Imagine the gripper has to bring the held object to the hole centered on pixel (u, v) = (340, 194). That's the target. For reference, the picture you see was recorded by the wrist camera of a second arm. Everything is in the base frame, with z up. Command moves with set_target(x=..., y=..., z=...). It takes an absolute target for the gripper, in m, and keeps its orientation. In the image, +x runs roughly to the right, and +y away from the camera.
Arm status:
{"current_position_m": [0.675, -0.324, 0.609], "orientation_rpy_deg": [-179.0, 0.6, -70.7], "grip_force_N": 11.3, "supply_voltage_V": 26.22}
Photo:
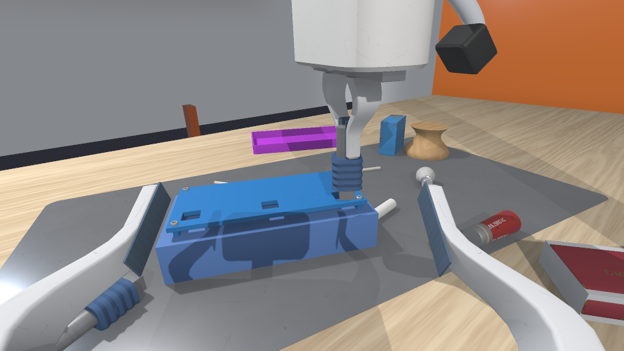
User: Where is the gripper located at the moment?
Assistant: [0.675, -0.324, 0.609]

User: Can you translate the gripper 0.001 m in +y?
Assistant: set_target(x=0.675, y=-0.323, z=0.609)

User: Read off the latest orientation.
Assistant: [-179.0, 0.6, -70.7]
